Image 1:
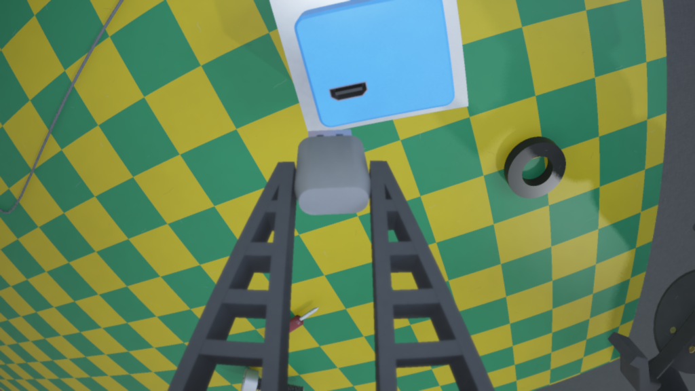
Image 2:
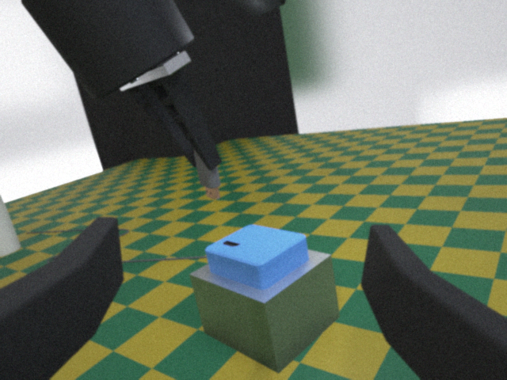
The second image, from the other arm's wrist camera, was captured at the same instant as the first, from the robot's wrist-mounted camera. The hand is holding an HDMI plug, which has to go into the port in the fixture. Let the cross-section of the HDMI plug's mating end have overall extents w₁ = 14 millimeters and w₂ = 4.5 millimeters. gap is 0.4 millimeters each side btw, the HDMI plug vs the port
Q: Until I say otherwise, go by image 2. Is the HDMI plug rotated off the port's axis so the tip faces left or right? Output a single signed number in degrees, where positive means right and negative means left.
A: -1.4
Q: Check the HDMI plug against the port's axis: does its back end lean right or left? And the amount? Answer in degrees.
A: 1.4 degrees right
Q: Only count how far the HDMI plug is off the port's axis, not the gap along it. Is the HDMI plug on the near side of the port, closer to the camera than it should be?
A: No
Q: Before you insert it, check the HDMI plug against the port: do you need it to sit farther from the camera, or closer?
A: Closer
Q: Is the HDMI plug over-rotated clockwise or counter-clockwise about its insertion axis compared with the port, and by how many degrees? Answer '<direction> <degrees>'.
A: clockwise 12.1
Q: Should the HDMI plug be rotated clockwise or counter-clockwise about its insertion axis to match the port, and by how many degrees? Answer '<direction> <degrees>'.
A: counter-clockwise 12.1
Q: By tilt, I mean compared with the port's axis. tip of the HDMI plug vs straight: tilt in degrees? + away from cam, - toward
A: +3.2°
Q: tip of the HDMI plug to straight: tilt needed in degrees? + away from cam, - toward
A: -3.2°
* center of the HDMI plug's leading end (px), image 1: (329, 135)
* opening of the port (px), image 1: (348, 91)
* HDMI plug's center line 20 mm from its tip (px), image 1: (331, 166)
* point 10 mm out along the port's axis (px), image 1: (349, 100)
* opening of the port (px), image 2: (230, 243)
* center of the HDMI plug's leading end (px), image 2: (212, 197)
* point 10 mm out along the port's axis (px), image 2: (227, 231)
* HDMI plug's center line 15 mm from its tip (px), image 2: (208, 176)
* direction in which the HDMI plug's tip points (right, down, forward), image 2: [0.15, 0.93, 0.33]
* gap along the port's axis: 35.4 mm
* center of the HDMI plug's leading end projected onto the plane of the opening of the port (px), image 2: (223, 243)
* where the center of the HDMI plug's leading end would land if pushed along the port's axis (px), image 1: (332, 98)
